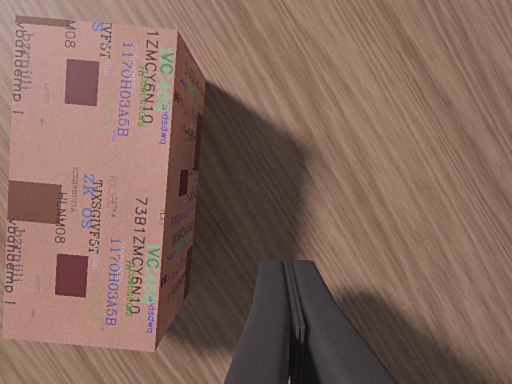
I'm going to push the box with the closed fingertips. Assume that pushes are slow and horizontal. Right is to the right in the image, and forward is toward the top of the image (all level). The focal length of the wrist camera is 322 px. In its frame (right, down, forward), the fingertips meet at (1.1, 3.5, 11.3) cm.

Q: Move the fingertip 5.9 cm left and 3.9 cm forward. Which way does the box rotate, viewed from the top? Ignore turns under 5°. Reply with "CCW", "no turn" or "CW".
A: no turn

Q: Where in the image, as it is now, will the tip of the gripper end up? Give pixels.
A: (114, 180)

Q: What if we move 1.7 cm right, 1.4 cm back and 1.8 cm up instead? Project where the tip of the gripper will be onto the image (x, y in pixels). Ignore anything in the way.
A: (349, 359)

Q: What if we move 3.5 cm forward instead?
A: (287, 191)

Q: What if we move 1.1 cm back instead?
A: (286, 321)
